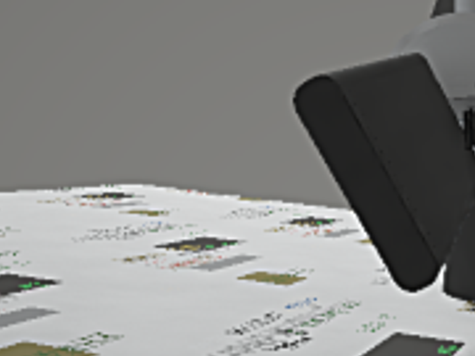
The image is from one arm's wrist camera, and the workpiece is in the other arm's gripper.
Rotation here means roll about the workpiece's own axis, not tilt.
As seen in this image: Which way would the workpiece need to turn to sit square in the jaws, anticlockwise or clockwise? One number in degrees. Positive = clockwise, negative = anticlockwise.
+23
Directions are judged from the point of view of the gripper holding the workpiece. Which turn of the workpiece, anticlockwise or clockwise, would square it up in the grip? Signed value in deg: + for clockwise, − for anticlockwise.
-23
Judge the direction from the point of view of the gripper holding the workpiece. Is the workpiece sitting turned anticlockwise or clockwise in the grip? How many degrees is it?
23 degrees clockwise
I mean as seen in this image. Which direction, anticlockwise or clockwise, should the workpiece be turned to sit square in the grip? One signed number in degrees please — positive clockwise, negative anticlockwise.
+23
